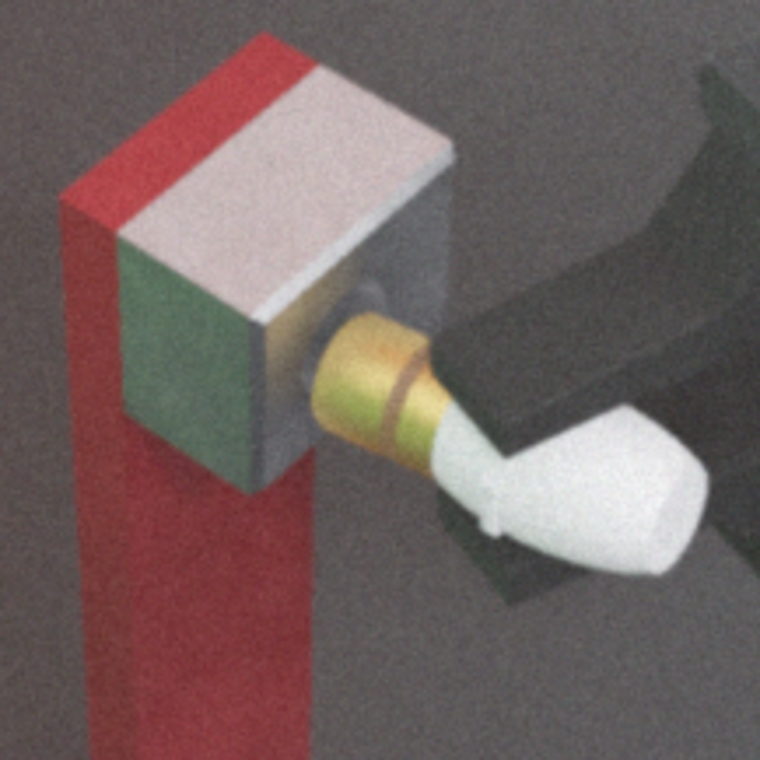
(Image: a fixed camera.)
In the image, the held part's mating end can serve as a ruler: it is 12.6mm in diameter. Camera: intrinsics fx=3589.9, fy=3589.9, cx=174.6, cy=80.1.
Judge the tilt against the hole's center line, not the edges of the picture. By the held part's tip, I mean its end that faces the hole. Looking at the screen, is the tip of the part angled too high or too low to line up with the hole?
Too low

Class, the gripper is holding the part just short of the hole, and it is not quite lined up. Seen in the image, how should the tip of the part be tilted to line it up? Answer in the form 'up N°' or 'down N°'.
up 7°

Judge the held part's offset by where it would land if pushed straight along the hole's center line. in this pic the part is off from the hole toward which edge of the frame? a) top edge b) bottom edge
b

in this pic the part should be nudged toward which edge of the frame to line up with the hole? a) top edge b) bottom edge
a

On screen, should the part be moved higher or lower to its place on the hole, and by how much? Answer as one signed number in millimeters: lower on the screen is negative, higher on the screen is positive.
+2.6 mm

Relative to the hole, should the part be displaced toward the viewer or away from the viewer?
Away from the viewer
